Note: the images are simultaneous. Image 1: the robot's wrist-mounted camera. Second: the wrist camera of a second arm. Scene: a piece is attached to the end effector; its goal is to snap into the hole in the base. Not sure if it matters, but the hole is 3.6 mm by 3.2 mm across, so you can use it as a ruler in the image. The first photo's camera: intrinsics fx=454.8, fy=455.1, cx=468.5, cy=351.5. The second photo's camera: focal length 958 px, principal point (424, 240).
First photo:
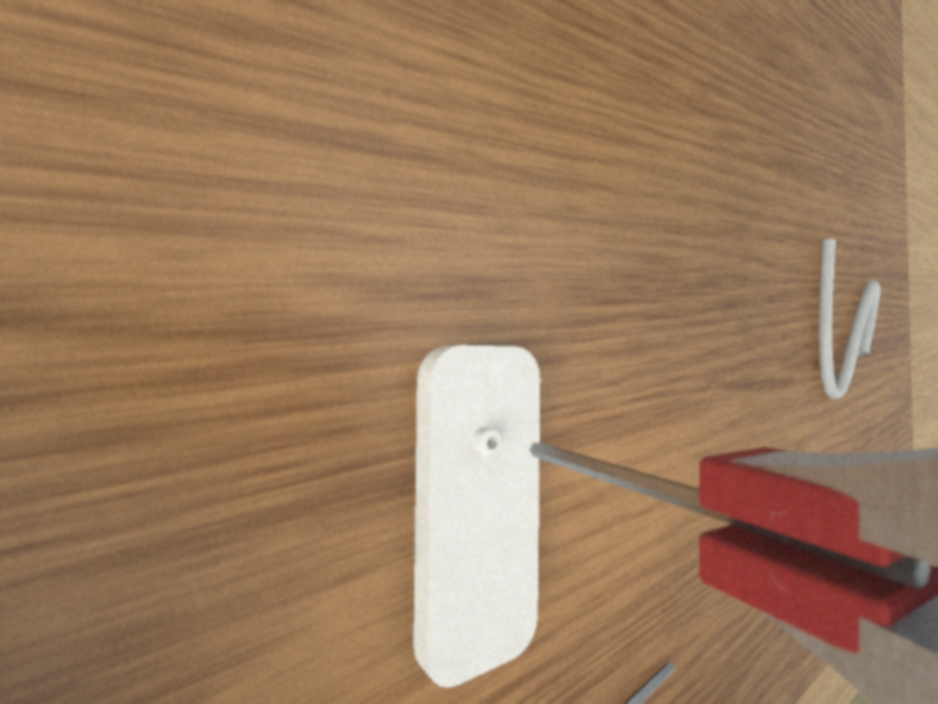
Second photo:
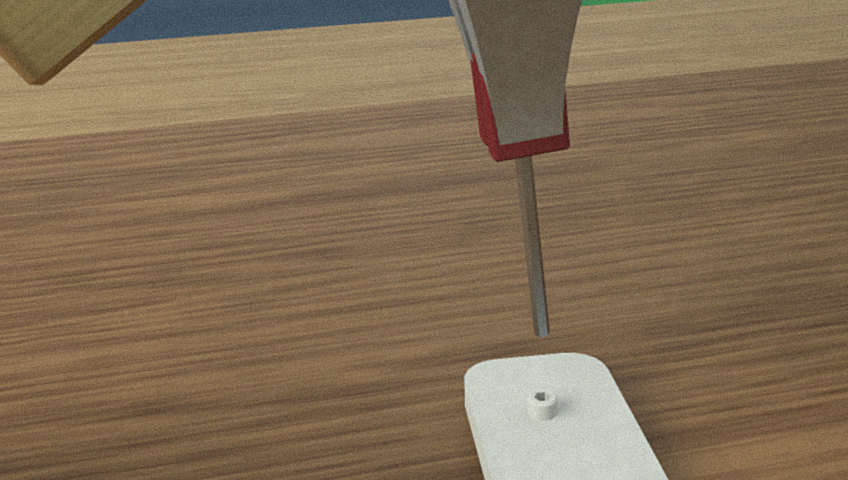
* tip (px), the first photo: (534, 448)
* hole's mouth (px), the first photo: (492, 442)
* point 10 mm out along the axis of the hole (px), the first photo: (520, 450)
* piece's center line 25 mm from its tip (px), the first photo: (630, 478)
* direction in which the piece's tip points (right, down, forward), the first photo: [-0.47, 0.00, 0.88]
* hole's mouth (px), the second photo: (542, 396)
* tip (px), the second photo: (542, 333)
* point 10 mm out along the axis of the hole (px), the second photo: (543, 355)
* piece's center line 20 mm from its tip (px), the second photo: (532, 245)
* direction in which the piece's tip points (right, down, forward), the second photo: [0.14, 0.89, 0.42]
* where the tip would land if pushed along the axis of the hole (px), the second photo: (541, 393)
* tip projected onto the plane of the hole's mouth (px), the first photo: (492, 438)

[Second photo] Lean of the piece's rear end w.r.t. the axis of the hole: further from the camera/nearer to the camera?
nearer

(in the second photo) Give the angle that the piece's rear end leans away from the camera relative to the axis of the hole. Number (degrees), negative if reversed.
-2

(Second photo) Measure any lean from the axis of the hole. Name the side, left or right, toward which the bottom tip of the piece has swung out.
right

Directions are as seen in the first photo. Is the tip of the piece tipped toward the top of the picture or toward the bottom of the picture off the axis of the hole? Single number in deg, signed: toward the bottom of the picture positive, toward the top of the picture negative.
-2
